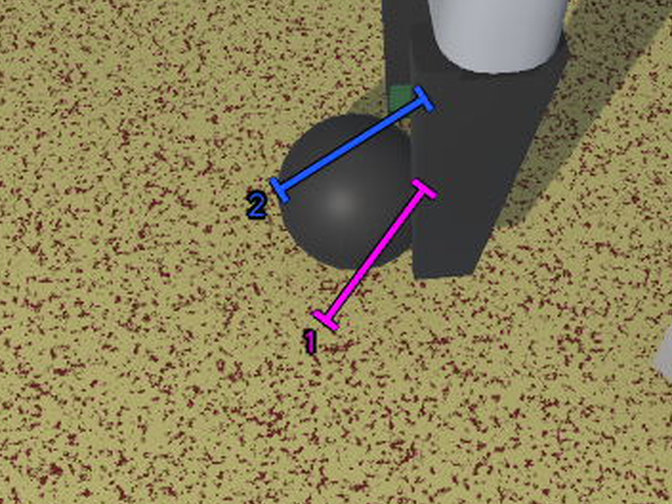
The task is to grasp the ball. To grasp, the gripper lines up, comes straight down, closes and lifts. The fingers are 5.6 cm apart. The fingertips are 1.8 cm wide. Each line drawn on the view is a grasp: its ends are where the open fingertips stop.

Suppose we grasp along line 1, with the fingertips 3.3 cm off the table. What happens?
A finger hits the ball on the way in.
